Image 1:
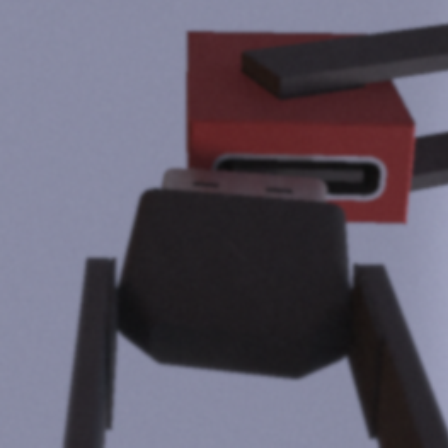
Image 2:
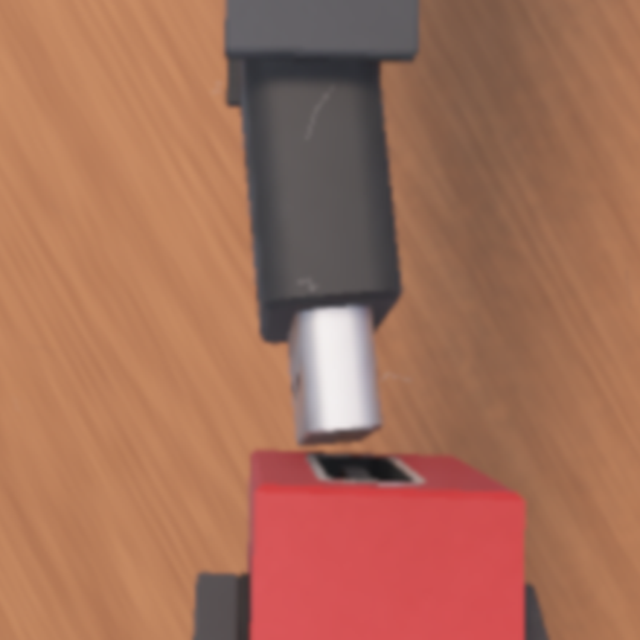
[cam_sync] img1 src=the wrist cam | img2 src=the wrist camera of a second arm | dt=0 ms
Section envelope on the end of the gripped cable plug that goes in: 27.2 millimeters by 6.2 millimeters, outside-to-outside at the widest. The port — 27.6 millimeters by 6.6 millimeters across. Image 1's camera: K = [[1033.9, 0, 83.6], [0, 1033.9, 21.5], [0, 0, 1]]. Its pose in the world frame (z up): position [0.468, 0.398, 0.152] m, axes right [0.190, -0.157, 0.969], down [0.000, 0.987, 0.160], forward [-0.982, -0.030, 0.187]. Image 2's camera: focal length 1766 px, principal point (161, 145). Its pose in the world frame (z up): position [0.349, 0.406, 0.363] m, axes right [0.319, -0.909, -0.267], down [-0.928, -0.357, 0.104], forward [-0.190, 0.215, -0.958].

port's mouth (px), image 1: (297, 176)
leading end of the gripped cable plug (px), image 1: (243, 187)
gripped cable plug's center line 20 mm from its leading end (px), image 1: (236, 260)
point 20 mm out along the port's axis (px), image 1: (312, 237)
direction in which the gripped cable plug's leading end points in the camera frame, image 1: [0.19, -0.41, 0.89]
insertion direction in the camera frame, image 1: [0.08, -0.31, 0.95]
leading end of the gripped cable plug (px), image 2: (336, 438)
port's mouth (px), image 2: (360, 467)
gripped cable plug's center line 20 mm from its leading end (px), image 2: (315, 209)
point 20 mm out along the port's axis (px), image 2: (364, 220)
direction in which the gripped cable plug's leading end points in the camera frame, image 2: [0.07, 0.97, -0.21]
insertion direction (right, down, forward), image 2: [-0.03, 0.99, -0.10]
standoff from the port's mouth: 2 mm
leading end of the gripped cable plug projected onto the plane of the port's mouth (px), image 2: (336, 458)
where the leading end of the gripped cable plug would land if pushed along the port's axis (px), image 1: (242, 182)
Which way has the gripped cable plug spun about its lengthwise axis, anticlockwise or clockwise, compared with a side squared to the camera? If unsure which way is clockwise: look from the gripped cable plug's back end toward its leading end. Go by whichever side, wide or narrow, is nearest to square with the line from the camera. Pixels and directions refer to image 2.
anticlockwise
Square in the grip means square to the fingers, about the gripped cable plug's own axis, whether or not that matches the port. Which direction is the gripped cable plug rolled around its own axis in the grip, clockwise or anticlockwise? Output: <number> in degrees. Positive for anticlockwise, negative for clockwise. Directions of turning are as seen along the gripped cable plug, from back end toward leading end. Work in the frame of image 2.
0
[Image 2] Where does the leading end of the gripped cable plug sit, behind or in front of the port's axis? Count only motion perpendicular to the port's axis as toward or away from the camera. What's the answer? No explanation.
behind
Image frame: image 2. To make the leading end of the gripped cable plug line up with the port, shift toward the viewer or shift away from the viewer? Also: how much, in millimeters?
9 mm toward
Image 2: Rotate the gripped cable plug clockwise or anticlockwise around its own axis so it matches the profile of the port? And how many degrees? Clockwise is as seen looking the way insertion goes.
0°
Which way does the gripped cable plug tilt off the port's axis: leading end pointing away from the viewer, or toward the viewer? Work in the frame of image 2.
toward
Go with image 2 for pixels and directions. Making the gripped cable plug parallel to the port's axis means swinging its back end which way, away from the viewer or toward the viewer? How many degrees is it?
6° toward
